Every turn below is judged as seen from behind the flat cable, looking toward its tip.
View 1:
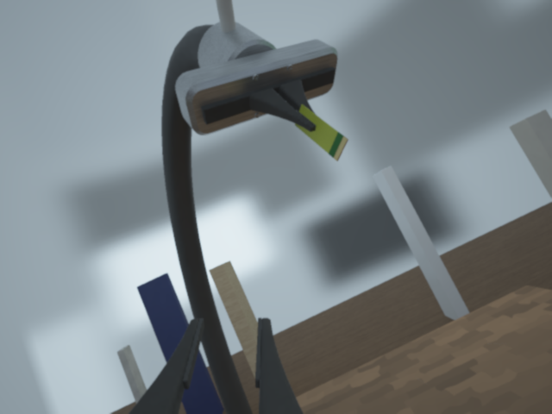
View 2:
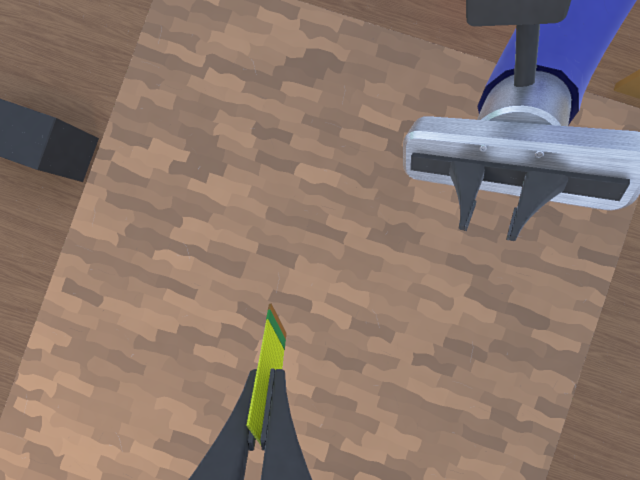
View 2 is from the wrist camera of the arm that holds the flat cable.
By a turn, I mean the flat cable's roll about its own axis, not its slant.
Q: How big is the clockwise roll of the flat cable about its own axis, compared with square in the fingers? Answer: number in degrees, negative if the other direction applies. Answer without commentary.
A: -19
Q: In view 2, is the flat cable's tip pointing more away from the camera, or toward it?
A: Away
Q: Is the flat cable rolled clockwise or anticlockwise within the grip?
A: Anticlockwise
